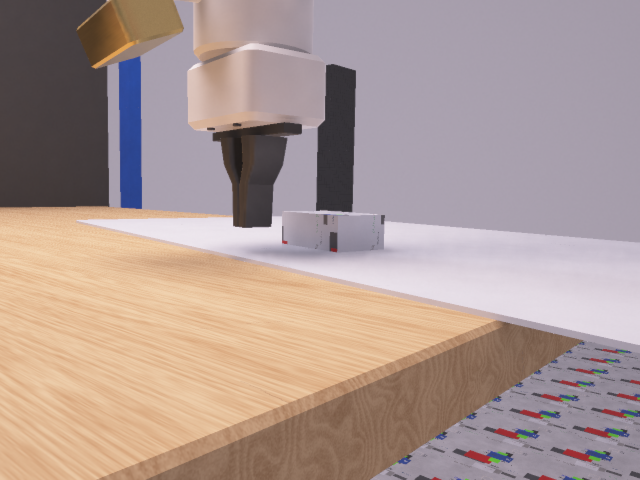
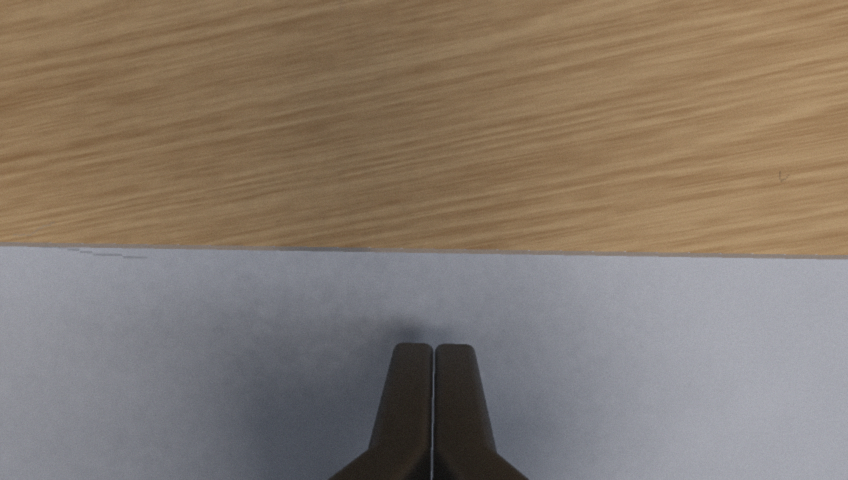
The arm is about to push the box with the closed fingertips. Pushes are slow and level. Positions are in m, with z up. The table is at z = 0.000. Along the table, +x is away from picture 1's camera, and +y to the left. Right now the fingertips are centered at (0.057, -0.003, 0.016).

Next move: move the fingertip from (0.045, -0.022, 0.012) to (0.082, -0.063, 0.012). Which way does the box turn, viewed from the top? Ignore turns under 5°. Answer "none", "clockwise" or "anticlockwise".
anticlockwise
